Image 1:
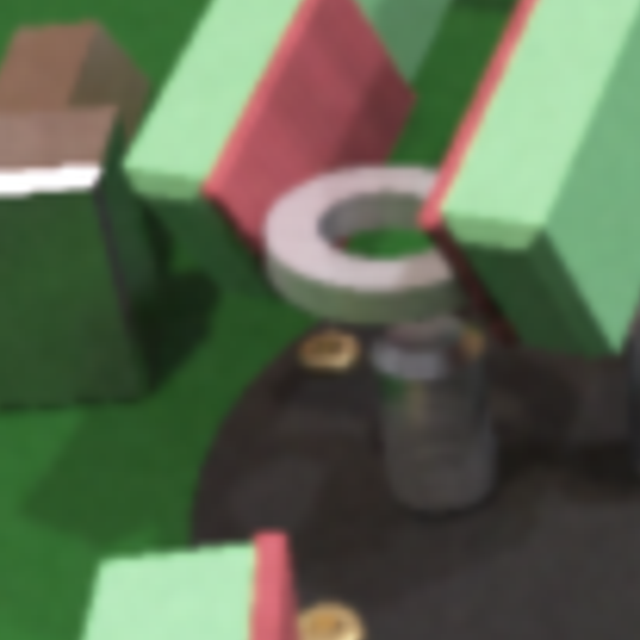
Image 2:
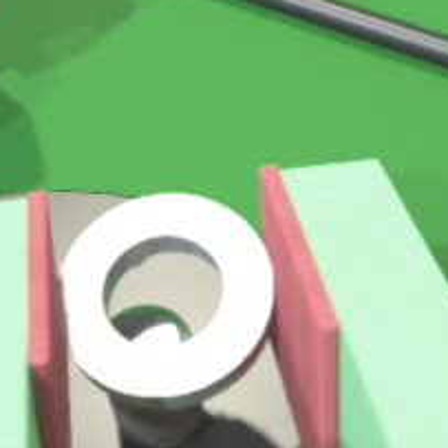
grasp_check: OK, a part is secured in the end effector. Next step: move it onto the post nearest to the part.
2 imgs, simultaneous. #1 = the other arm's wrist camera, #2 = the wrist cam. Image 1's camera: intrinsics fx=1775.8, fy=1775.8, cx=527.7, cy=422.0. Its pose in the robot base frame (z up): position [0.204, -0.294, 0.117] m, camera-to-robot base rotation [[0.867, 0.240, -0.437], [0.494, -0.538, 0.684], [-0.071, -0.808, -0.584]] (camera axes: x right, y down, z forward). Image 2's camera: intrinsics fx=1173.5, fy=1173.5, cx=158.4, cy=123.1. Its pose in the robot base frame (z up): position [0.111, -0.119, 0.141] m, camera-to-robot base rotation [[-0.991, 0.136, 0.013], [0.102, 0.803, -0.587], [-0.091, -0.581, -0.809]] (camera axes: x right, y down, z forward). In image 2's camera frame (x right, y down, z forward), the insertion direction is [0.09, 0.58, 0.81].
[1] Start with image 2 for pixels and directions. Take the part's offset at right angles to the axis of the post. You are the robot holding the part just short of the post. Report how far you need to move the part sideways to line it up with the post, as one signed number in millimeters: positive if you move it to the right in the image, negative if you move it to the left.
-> -3 mm
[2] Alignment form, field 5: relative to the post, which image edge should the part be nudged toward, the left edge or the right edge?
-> Left edge
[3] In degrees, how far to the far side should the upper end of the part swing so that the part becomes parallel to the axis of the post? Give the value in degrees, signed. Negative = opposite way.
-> 1
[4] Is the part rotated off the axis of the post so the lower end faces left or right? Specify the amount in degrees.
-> right, 5°
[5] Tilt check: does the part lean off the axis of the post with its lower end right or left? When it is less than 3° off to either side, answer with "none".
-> right
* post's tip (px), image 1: (424, 332)
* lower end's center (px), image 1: (385, 262)
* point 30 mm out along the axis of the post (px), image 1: (388, 45)
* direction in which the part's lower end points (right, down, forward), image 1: [-0.02, 0.80, 0.60]
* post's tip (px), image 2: (143, 342)
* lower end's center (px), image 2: (168, 306)
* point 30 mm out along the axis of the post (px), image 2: (109, 197)
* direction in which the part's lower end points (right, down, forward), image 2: [0.17, 0.55, 0.82]
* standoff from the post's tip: 7 mm
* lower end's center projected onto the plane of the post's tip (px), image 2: (174, 337)
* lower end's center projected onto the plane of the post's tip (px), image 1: (394, 325)
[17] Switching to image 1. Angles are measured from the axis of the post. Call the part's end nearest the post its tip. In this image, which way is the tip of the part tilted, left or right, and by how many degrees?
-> Left, 5 degrees
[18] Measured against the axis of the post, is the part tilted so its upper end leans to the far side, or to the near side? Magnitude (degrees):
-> near side, 2°
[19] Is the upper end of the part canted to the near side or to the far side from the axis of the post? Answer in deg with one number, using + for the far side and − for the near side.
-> -2
